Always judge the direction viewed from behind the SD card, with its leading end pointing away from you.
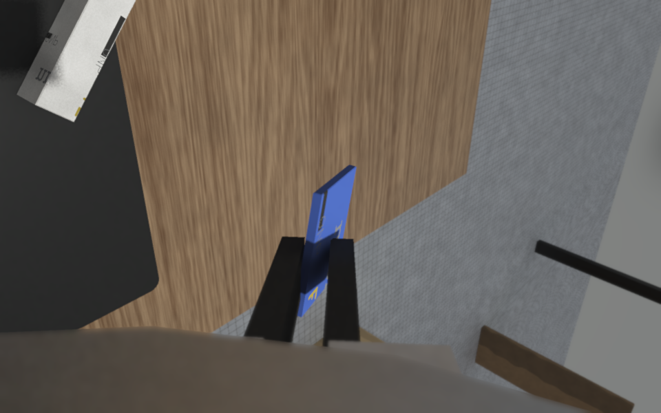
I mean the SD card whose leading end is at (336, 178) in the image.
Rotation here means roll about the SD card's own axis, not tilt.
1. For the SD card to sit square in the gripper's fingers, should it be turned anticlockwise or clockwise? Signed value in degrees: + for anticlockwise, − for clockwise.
-19
